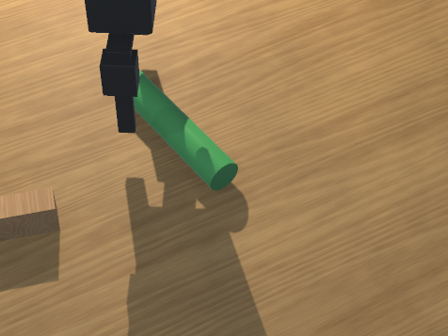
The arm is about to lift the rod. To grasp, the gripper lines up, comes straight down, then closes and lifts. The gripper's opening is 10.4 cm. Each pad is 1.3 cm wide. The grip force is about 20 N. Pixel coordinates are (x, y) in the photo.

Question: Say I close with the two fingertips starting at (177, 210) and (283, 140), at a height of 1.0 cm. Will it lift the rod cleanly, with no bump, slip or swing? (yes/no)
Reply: yes
